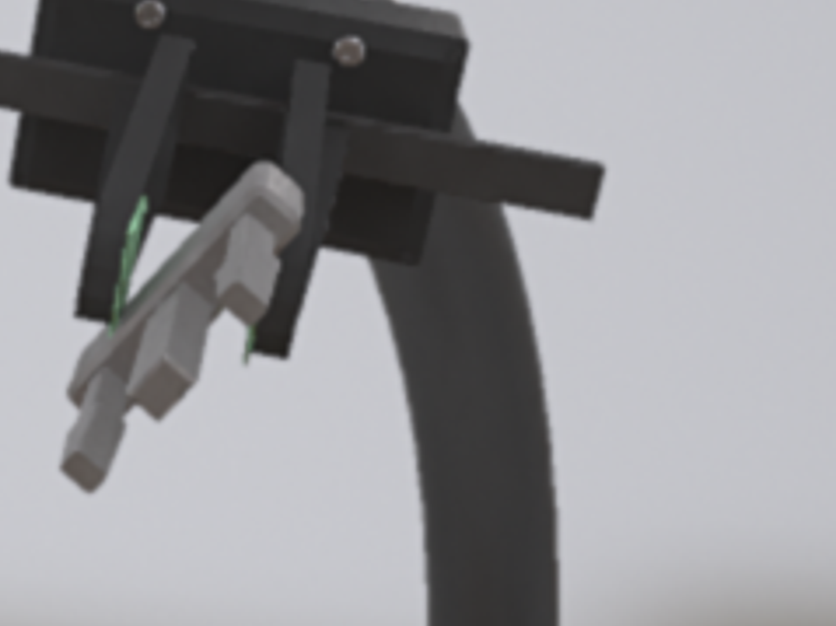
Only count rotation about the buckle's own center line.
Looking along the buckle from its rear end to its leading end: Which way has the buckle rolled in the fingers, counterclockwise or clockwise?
Counterclockwise
